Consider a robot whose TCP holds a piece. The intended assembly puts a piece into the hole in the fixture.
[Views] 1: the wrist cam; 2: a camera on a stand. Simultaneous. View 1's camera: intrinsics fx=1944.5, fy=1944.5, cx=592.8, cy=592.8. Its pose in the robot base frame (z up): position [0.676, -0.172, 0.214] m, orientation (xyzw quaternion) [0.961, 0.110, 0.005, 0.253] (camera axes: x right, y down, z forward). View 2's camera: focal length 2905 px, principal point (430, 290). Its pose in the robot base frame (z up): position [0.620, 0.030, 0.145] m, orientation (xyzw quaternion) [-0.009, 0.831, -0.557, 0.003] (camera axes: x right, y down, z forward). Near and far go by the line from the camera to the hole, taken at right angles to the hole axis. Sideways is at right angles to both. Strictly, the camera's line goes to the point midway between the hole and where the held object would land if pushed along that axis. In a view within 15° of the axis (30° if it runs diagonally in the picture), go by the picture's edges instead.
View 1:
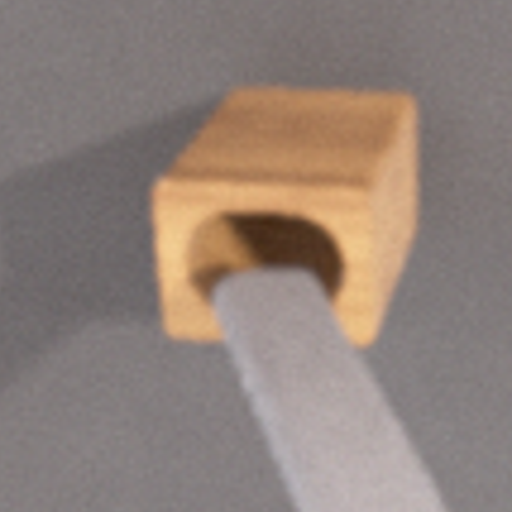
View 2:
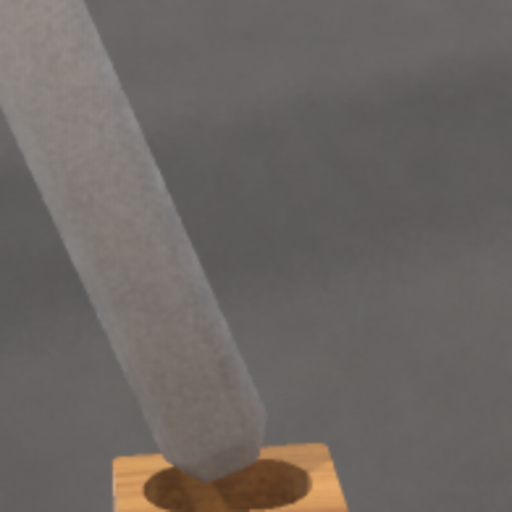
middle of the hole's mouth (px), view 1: (265, 265)
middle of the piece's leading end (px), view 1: (261, 286)
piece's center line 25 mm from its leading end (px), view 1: (302, 370)
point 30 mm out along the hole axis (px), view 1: (207, 368)
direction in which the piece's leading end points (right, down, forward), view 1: [-0.31, -0.47, 0.82]
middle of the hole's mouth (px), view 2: (227, 486)
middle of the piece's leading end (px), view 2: (228, 466)
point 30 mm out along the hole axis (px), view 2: (221, 229)
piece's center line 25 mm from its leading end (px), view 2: (141, 272)
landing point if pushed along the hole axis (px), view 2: (229, 477)
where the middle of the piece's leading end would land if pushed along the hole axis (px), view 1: (263, 282)
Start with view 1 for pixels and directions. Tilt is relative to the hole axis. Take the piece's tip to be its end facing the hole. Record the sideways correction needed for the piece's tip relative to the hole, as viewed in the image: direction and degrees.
Right, 18°
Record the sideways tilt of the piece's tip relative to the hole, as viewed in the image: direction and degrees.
Left, 18°
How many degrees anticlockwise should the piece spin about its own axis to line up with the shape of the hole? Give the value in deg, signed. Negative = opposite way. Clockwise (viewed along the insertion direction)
0
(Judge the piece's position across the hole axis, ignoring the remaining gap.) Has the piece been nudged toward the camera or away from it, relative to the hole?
Away from it
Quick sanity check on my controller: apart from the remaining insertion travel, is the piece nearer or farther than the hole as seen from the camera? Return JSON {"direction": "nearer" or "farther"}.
{"direction": "farther"}
